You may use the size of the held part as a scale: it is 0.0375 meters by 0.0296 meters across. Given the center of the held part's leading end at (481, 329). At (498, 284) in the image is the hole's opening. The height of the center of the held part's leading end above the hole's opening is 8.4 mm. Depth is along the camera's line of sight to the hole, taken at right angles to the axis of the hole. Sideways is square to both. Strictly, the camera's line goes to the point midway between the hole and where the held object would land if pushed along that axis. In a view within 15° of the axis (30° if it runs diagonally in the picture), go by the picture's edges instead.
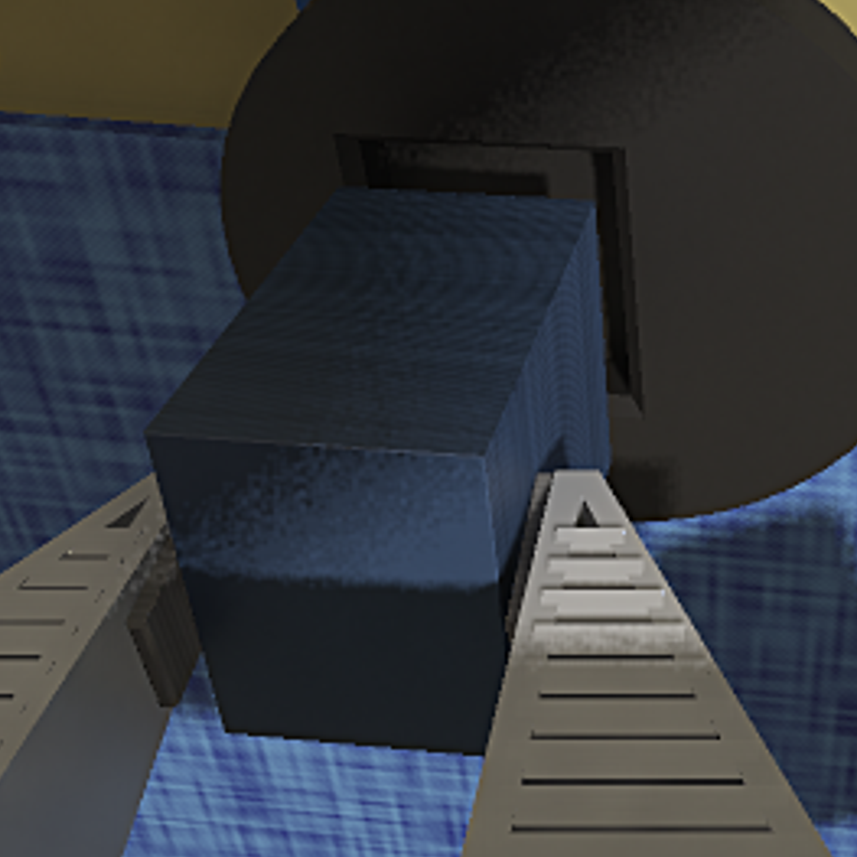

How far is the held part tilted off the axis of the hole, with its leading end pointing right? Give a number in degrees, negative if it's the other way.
+2
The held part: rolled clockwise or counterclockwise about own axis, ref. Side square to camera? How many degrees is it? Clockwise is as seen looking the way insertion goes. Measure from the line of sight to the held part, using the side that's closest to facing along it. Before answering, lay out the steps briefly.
Across its leading end, its midline runs from (361, 321) to (603, 337)
Square to the camera, that would run from (367, 276) to (593, 381)
So it's rolled about 27° counterclockwise
=> 27° counterclockwise
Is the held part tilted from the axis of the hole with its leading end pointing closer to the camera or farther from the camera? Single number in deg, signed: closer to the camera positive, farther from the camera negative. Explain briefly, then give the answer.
If it were straight, the held part would be seen about 44° from end-on
It's seen about 39° from end-on
Its back end leans 44 - 39 = 5° closer to the camera, so its leading end points farther from the camera
=> -5
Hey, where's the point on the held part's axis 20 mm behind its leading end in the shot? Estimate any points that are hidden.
(427, 439)
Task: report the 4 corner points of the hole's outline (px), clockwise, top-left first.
(352, 148), (609, 161), (628, 406), (402, 392)
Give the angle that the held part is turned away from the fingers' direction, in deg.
8
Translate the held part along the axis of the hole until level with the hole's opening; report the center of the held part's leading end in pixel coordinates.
(500, 285)
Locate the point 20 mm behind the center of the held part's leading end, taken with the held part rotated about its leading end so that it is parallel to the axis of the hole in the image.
(430, 451)
